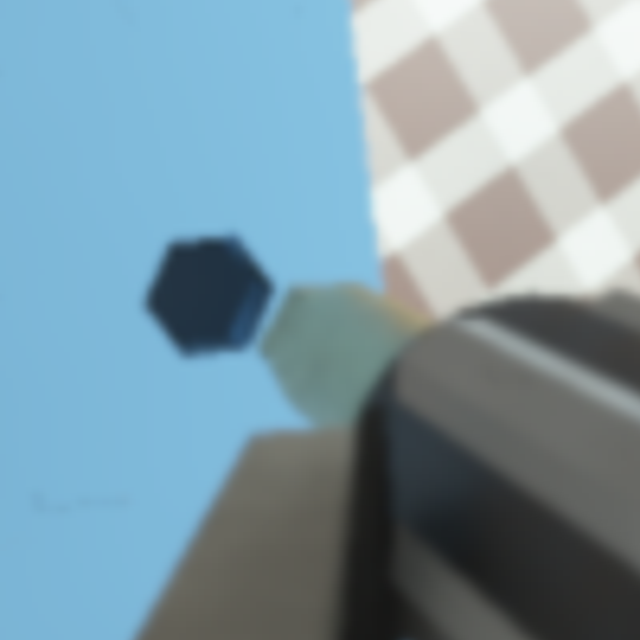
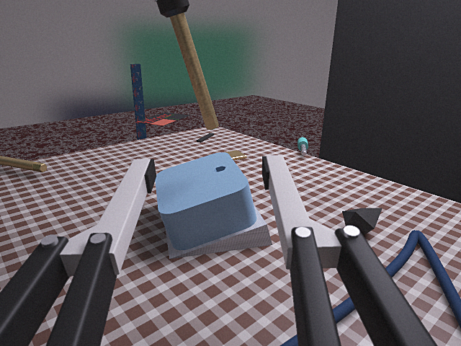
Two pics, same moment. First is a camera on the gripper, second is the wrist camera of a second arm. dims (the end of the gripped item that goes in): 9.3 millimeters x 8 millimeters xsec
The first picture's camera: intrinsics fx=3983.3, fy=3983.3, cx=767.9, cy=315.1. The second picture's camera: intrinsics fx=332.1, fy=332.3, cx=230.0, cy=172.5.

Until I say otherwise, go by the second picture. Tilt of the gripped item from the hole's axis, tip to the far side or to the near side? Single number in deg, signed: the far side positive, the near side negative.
1
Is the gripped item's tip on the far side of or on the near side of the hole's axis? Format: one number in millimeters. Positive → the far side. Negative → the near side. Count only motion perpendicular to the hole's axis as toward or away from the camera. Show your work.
Tip at (213, 128), hole at (219, 168)
Gap along the axis ≈ 32.6 mm
Pushed straight in, it lands at (224, 168)
Its miss has a component of 0.7 px to the near side
Scale that way ≈ 0.54 px/mm
Offset = 0.7 / 0.54 = 1.3 mm
Answer: -1.3
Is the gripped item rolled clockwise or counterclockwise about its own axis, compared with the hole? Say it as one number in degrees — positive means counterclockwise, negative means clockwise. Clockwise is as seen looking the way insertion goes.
-5
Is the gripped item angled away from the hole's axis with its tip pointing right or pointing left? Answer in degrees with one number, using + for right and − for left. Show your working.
Tip at (213, 128)
50 mm back along its center line: (190, 56)
If it were straight, that would be at (193, 55)
The difference has a component of 3.2 px left
At about 1.56 px/mm, that's 3.2 / 1.56 = 2.1 mm
Its tail end leans asin(2.1 / 50) = 2° that way, so its tip points right
Answer: 2
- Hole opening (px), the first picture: (209, 296)
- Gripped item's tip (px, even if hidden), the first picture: (326, 343)
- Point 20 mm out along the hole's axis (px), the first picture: (250, 312)
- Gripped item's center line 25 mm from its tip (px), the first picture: (379, 380)
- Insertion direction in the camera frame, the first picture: [-0.27, -0.06, 0.96]
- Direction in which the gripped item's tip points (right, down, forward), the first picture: [-0.23, -0.08, 0.97]
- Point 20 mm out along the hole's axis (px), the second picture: (213, 144)
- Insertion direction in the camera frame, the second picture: [0.23, 0.87, 0.43]
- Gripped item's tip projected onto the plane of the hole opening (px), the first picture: (252, 313)
